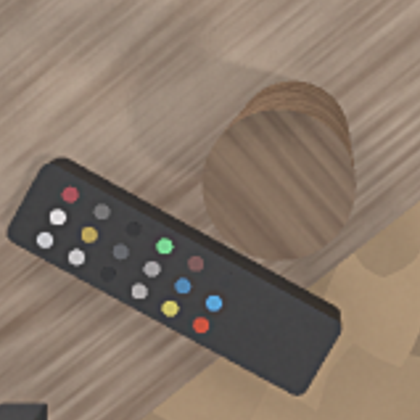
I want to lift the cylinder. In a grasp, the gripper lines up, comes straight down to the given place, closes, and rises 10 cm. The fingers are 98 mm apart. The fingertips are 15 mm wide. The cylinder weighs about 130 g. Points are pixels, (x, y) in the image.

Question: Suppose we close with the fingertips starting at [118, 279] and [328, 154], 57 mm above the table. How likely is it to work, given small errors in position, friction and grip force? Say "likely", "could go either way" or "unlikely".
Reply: unlikely
